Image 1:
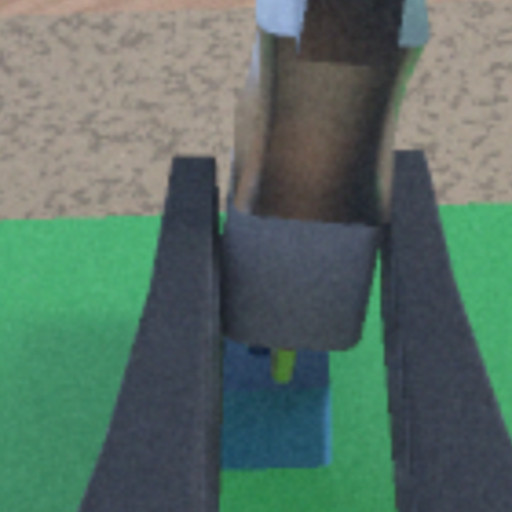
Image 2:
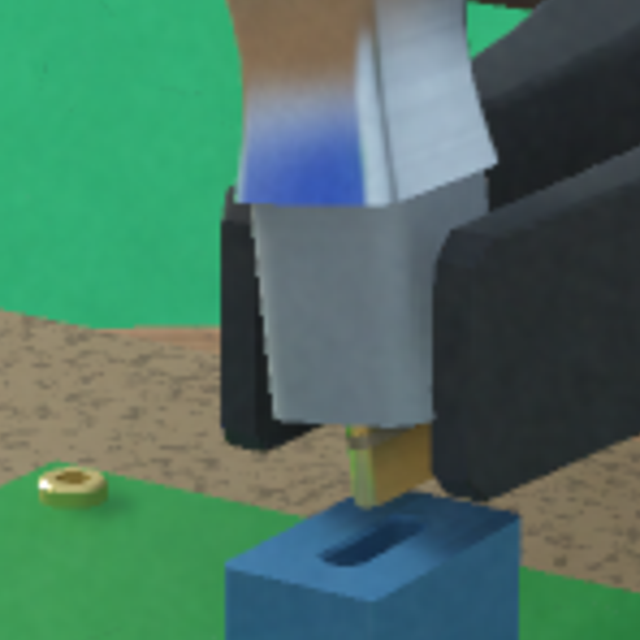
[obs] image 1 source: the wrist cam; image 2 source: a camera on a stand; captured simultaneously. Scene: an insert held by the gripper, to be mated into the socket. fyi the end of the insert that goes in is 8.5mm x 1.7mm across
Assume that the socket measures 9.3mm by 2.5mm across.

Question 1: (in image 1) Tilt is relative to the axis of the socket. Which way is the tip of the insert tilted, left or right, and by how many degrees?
Left, 8 degrees

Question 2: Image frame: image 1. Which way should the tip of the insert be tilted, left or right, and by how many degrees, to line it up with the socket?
Right, 8 degrees

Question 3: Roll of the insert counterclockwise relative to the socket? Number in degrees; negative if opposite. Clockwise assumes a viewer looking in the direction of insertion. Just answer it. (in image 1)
-1

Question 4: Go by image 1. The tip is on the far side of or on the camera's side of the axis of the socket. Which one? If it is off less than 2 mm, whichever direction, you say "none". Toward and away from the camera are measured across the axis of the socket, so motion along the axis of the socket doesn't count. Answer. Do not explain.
Camera's side

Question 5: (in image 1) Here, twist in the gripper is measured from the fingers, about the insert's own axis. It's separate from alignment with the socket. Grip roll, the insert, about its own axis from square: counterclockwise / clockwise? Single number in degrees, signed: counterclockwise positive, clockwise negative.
0
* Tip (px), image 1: [281, 345]
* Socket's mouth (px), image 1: [261, 314]
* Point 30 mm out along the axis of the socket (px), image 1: [247, 4]
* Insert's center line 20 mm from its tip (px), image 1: [313, 147]
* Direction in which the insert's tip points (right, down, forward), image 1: [-0.12, 0.78, 0.61]
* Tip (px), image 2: [399, 489]
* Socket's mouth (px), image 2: [375, 539]
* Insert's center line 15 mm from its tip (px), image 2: [374, 244]
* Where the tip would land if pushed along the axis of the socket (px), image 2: [398, 509]
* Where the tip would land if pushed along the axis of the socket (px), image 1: [281, 357]
